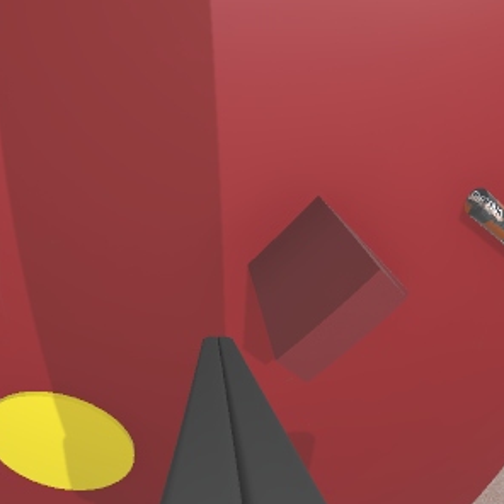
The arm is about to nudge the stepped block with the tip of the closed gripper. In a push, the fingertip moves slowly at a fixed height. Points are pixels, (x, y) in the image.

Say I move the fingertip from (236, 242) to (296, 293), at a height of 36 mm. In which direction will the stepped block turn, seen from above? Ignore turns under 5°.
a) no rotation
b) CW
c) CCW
c
